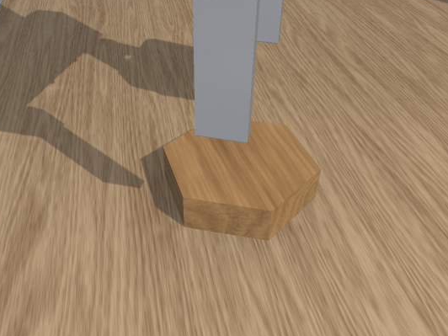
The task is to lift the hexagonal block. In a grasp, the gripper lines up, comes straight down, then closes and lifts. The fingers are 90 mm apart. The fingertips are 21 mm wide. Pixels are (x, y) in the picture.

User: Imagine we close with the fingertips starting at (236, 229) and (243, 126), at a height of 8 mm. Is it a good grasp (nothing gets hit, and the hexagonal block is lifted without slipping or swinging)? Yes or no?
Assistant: Yes
